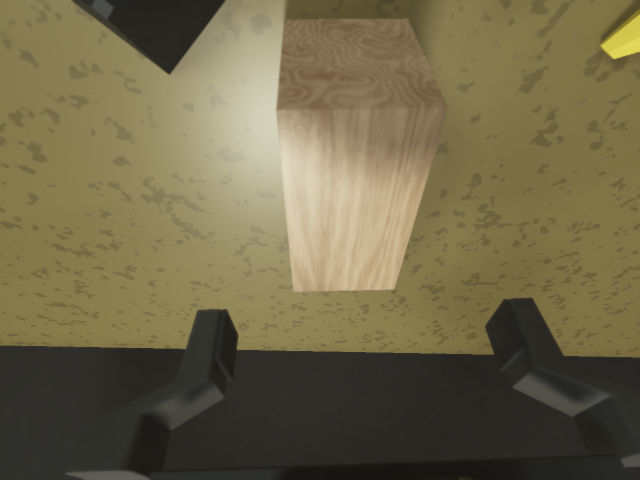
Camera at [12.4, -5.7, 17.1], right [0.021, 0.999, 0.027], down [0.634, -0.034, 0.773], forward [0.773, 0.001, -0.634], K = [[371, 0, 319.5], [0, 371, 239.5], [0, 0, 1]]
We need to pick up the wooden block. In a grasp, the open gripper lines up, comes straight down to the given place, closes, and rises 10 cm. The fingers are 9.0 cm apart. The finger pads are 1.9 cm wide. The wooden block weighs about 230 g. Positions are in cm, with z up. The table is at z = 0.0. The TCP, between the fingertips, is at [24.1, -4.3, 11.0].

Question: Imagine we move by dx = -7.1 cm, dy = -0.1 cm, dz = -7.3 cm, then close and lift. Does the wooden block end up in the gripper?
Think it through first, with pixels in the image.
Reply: Open fingertips: [214, 16] and [491, 6]
Their height above the table: 3.7 cm
Way in: clear.
Between the pads: nothing. They close 0.5 cm to the side of it.
Answer: No

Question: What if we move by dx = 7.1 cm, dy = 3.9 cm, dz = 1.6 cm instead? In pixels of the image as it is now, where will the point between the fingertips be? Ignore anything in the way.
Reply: [439, 417]

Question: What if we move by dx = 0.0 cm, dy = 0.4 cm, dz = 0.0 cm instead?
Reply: [373, 317]

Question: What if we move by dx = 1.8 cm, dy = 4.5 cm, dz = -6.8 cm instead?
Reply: [435, 208]

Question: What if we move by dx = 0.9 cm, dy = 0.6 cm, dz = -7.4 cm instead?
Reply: [359, 189]

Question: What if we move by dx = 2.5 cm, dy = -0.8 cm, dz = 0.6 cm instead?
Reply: [338, 363]

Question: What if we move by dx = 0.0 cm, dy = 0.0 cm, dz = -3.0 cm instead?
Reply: [355, 248]

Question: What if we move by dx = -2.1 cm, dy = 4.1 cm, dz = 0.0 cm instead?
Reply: [504, 280]
